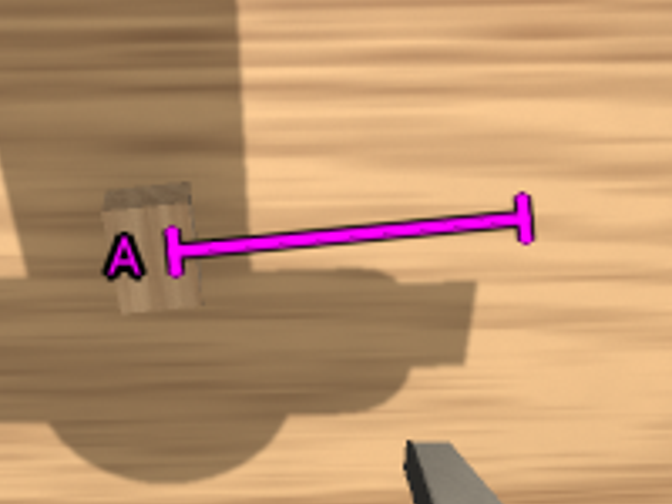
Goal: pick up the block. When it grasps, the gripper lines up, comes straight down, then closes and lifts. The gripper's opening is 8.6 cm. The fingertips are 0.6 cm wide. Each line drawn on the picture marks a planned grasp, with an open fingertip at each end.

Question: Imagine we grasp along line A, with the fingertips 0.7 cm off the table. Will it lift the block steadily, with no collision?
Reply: No
